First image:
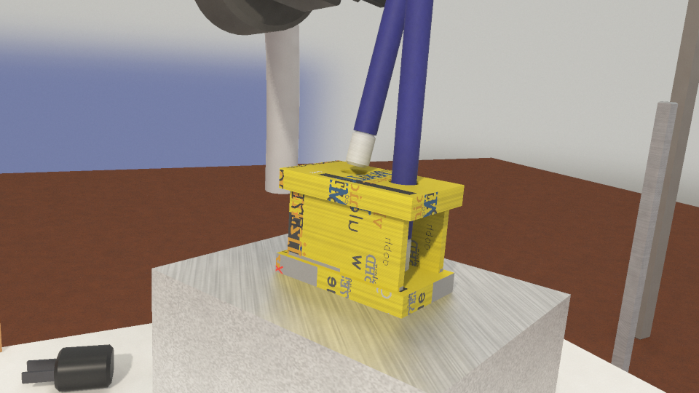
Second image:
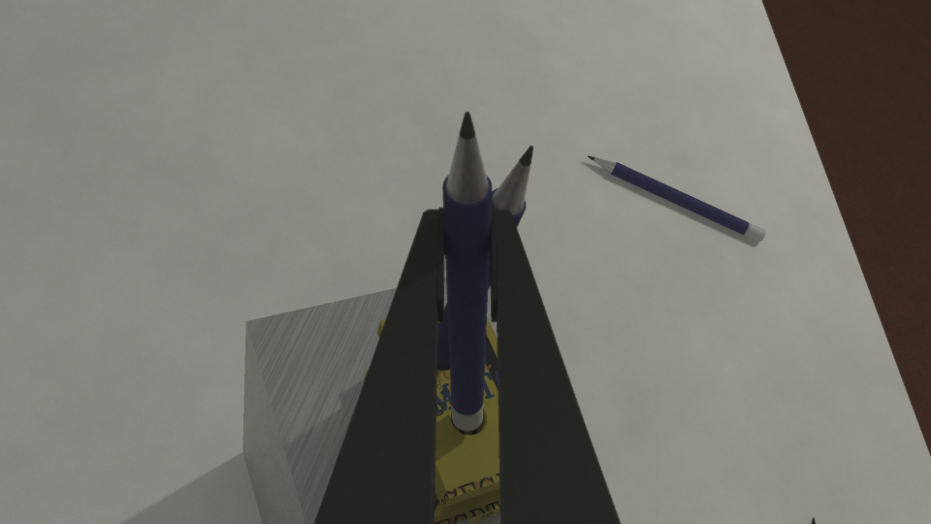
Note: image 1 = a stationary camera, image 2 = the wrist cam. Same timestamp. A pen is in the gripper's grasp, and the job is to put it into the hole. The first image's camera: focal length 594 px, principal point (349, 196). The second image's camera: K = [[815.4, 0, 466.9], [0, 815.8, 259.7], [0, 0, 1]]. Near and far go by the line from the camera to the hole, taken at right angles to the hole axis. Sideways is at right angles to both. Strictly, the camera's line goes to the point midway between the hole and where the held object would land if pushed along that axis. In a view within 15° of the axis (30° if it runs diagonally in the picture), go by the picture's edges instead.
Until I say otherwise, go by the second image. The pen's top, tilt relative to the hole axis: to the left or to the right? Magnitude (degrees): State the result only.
left, 11°
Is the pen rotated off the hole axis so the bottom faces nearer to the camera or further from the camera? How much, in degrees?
further, 8°
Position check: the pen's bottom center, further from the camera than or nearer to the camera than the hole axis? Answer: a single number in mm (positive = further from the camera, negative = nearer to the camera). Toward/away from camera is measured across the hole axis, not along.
-1.1
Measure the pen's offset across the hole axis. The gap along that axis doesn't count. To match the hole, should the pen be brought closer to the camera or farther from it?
Farther
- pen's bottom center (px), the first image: (356, 165)
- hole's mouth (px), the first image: (355, 171)
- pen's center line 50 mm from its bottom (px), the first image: (392, 24)
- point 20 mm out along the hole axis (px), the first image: (359, 114)
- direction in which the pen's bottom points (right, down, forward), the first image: [-0.25, 0.97, 0.07]
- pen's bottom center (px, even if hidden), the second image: (467, 417)
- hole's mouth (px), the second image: (468, 417)
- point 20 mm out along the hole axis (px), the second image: (486, 385)
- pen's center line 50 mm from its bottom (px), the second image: (467, 330)
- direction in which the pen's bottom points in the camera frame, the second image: [0.00, 0.54, 0.84]
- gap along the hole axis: 1.9 mm
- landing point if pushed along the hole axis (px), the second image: (465, 420)
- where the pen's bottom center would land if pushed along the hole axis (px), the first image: (356, 171)
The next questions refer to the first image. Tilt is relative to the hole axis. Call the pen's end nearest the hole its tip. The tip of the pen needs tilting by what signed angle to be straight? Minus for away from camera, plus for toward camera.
-9°
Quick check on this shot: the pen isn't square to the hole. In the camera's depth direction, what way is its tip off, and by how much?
Toward the camera, 9°
